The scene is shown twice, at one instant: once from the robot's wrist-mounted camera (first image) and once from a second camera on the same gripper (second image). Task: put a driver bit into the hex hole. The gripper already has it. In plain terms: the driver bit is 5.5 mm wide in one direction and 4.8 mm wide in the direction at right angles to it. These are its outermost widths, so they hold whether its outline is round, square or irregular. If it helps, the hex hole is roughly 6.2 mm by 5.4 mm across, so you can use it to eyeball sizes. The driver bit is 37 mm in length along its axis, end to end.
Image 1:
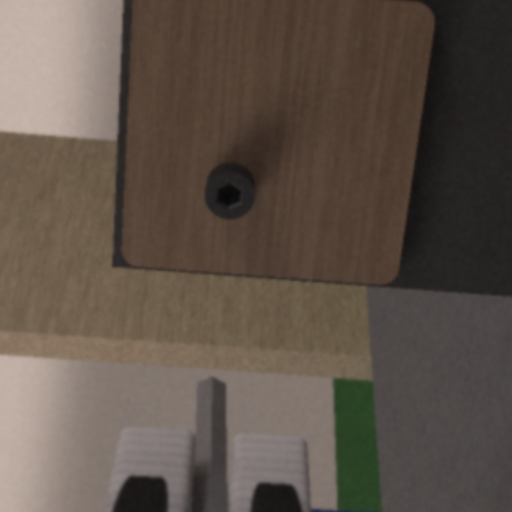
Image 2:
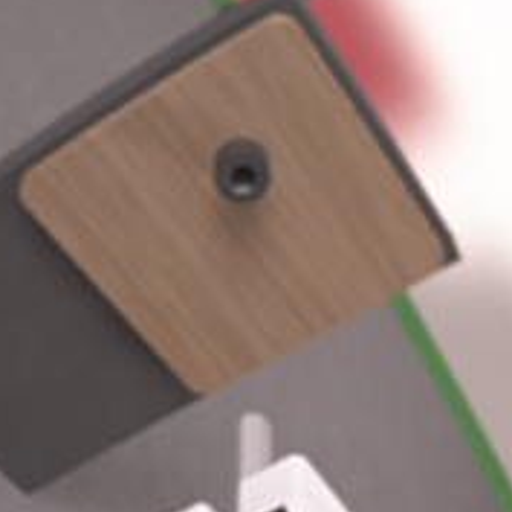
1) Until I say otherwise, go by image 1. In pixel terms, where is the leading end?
[211, 389]
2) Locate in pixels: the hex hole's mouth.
[229, 196]
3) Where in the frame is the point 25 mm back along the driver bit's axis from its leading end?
[209, 490]
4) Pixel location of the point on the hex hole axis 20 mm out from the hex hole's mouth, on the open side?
[227, 226]
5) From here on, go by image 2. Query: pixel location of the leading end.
[252, 425]
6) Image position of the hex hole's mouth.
[242, 178]
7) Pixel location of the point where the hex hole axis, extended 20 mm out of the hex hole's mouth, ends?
[244, 222]
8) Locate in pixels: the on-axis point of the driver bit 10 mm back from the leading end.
[251, 468]
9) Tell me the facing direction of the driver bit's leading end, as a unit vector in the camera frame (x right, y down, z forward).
[-0.04, -0.72, 0.70]
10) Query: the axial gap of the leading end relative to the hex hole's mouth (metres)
0.086 m
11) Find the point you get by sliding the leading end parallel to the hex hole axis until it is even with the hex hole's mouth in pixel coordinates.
[242, 172]
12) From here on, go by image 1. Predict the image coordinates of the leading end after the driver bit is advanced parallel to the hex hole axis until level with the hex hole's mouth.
[226, 200]
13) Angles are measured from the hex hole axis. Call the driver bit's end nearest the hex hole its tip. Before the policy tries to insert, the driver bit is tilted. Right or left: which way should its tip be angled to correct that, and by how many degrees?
Right, 2 degrees
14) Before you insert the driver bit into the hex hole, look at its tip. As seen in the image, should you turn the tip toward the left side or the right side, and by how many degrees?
The right side, 2 degrees
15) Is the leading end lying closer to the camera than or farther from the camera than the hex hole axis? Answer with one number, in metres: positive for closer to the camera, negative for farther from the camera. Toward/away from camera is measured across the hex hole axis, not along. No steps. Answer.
-0.001
